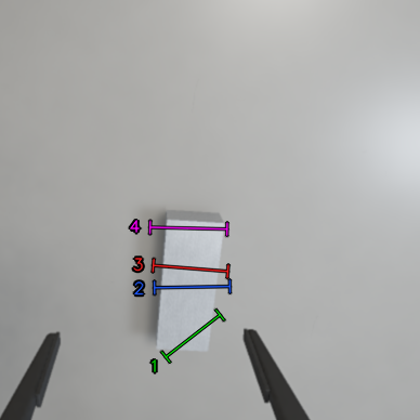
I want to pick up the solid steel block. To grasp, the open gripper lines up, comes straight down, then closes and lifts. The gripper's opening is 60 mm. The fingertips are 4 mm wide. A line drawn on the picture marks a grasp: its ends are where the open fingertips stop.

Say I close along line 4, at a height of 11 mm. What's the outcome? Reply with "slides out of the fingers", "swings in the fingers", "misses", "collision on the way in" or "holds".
swings in the fingers
